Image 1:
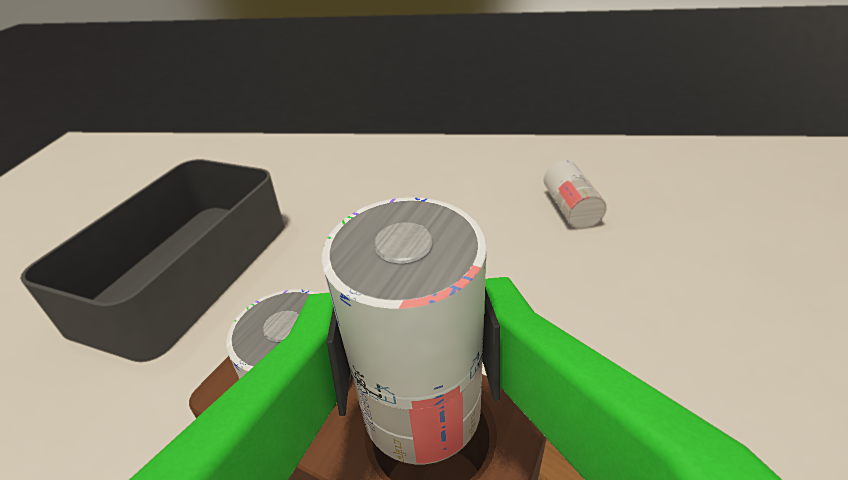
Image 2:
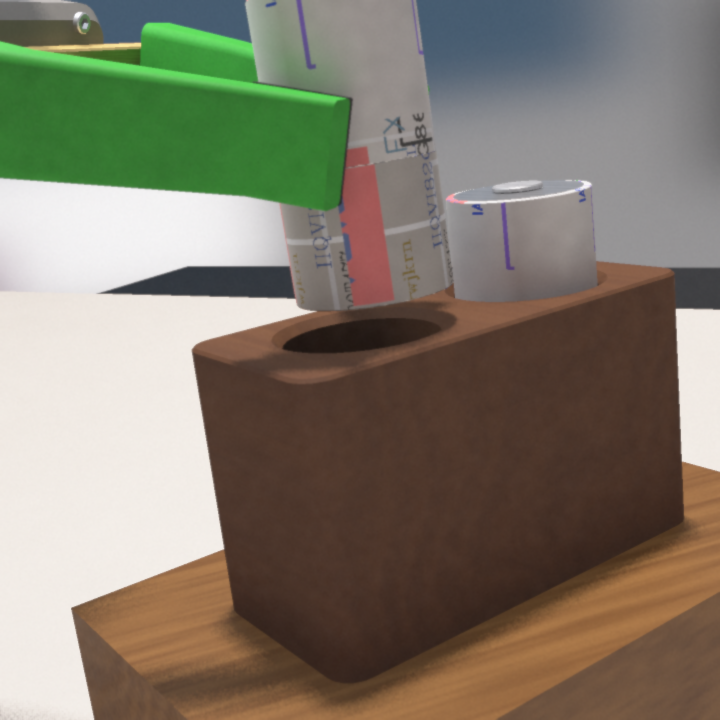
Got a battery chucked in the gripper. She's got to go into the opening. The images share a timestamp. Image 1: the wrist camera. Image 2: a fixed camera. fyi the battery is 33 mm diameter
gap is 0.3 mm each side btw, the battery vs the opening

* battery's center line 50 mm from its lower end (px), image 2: [337, 46]
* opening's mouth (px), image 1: [430, 430]
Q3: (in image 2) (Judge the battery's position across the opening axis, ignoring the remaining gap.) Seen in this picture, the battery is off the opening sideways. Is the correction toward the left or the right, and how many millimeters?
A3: Toward the left, 3.9 mm
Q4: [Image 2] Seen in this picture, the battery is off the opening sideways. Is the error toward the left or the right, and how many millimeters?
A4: Toward the right, 3.9 mm
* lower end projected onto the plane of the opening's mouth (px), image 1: [422, 420]
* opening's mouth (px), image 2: [360, 328]
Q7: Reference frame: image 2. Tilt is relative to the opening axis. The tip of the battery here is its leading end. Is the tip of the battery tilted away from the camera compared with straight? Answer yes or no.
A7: no
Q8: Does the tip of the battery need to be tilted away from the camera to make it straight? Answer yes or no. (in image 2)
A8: yes
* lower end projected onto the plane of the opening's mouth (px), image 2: [378, 326]
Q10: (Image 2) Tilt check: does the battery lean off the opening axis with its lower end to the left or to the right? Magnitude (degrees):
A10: right, 2°
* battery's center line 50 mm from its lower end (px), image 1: [407, 282]
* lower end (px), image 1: [421, 406]
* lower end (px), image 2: [375, 293]
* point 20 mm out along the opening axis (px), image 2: [349, 234]
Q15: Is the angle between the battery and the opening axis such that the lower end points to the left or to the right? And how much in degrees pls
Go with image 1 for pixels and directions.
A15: right, 1°
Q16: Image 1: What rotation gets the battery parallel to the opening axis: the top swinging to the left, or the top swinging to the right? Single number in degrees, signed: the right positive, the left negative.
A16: +1
